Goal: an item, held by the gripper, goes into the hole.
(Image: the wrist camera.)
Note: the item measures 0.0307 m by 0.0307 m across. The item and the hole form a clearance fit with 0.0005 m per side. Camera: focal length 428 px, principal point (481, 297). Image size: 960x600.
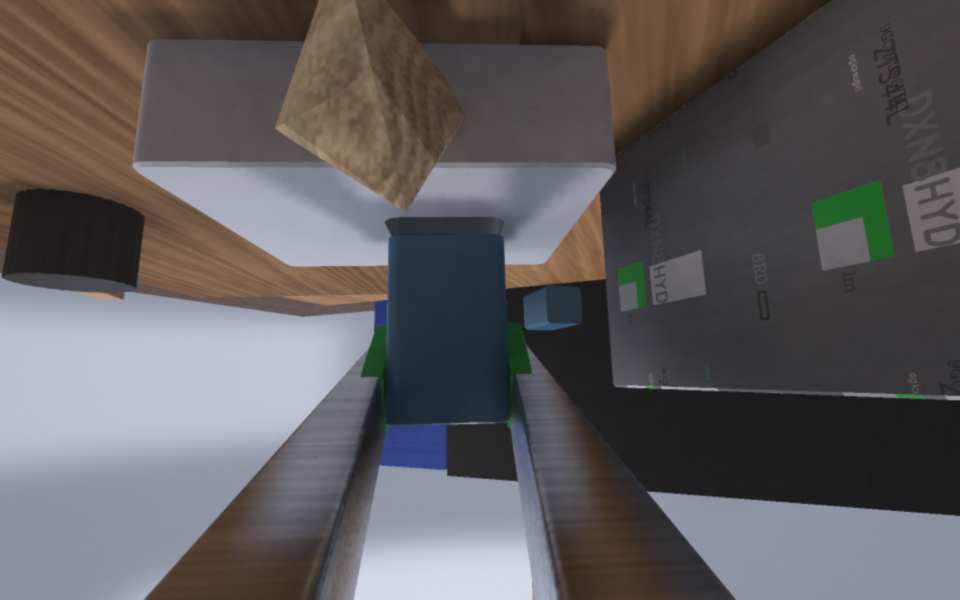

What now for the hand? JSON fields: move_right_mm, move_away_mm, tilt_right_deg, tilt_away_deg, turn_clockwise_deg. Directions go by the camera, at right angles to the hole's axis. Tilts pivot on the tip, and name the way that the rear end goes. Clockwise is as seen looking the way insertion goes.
{"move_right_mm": -0.5, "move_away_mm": 0.0, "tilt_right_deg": 0, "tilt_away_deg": 0, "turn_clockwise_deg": 0}
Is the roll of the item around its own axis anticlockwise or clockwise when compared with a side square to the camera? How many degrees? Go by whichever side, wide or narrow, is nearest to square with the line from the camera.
Anticlockwise, 2°
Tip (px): (448, 250)
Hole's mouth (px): (446, 236)
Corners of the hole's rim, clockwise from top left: (381, 217), (505, 216), (496, 250), (399, 251)
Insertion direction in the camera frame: [-0.02, -0.99, 0.17]
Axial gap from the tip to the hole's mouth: 4.2 mm
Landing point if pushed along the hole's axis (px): (447, 236)
